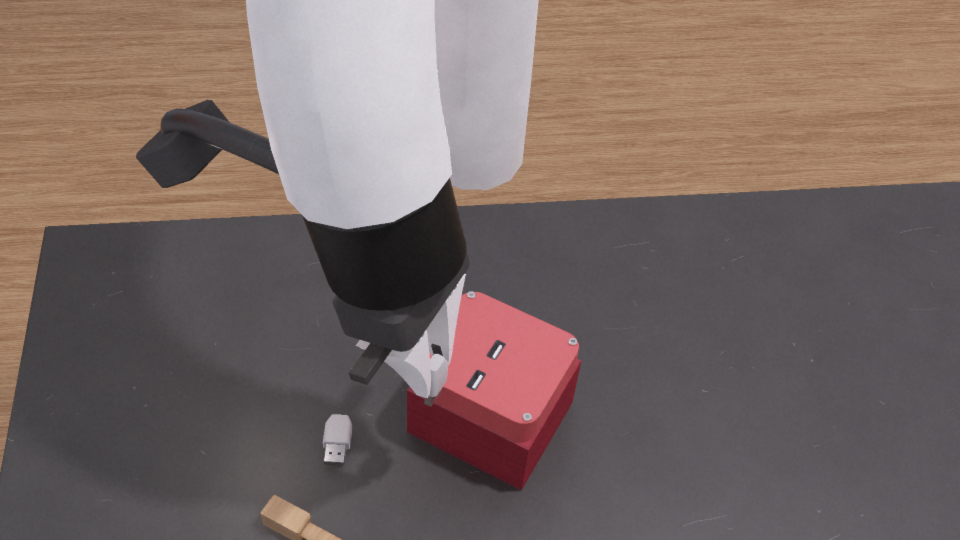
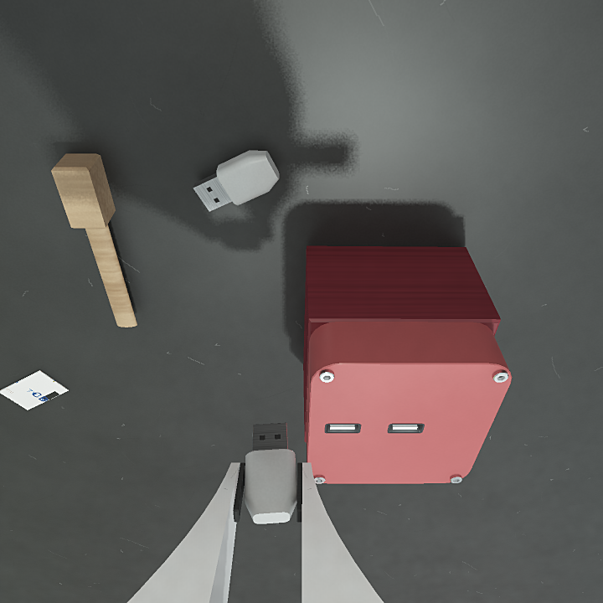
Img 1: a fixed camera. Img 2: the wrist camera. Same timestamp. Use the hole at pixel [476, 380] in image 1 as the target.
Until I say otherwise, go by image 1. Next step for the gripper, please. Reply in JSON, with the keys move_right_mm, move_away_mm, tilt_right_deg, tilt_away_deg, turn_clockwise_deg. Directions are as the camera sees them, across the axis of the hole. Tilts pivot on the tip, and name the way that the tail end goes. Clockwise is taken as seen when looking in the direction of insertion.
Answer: {"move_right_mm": 23.8, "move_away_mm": 18.9, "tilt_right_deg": -1, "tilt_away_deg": -3, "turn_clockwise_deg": 1}
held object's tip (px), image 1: (432, 397)
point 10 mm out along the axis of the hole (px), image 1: (476, 370)
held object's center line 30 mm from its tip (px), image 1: (435, 365)
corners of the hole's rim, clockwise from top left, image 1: (477, 370), (485, 374), (474, 390), (466, 386)
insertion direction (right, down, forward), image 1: [-0.05, 0.63, 0.77]
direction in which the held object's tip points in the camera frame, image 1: [-0.08, 0.67, 0.74]
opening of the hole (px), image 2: (342, 428)
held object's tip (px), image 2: (270, 426)
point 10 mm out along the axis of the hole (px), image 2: (344, 451)
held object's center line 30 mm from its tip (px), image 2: (271, 510)
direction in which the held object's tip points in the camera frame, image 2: [-0.07, -0.64, 0.76]
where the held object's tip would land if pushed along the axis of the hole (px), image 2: (270, 407)
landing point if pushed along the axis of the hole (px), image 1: (432, 405)
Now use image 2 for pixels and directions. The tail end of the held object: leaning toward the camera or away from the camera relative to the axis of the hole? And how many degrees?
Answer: 0°
